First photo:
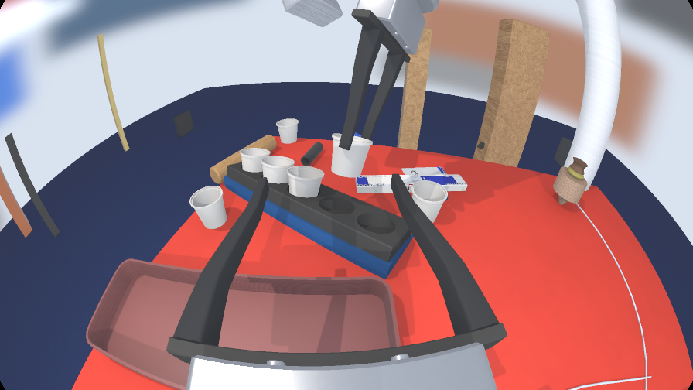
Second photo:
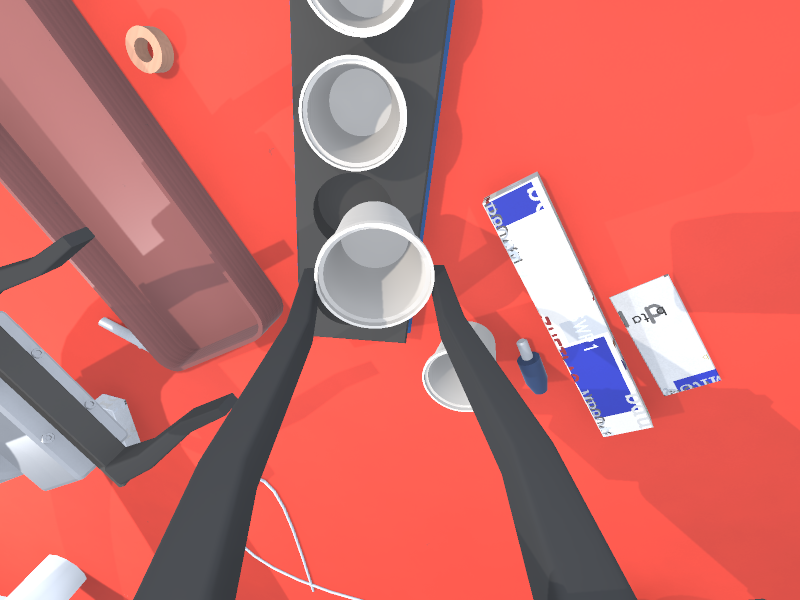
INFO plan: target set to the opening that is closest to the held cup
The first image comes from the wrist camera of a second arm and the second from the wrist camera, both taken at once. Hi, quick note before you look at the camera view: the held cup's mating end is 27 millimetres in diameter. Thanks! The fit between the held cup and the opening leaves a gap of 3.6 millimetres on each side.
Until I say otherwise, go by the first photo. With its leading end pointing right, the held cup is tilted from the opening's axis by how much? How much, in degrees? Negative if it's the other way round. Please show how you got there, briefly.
Leading end at (345, 172)
20 mm back along its center line: (349, 151)
If it were straight, that would be at (349, 151)
The difference has a component of 0.5 px right
At about 1.12 px/mm, that's 0.5 / 1.12 = 0.4 mm
Its back end leans asin(0.4 / 20) = 1° that way, so its leading end points left
Answer: -1
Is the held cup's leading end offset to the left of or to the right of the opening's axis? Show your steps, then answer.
Leading end at (345, 172), opening at (337, 205)
Gap along the axis ≈ 29.1 mm
Pushed straight in, it lands at (340, 201)
Its miss has a component of 3.0 px right
Scale that way ≈ 1.06 px/mm
Offset = 3.0 / 1.06 = 2.8 mm
Answer: Right
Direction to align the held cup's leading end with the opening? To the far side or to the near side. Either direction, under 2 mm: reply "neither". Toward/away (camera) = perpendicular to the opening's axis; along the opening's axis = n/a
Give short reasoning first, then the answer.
The first photo: leading end at (345, 172), opening at (337, 205)
The second photo: leading end at (374, 236), opening at (353, 213)
Let g be the gap along the axis, d the offset away from the first photo's camera, and s the offset to the right in the first photo
s ≈ 2.9 mm
In the first photo it looks 30.7 mm out along the axis: 0.9 g + 0.44 d = 30.7
In the second photo it looks 6.1 mm out along the axis: 0.36 g - 0.62 d + 0.69 s = 6.1
Solving: g = 29.1 mm, d = 10.3 mm
Answer: Near side
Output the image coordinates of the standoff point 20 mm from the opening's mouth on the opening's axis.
(340, 185)
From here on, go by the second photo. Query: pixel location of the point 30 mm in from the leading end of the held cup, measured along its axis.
(374, 275)
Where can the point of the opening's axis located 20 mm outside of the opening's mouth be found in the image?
(348, 231)
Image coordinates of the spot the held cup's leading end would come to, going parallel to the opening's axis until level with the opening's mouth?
(378, 209)
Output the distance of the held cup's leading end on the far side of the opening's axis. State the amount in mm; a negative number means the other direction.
-4.1
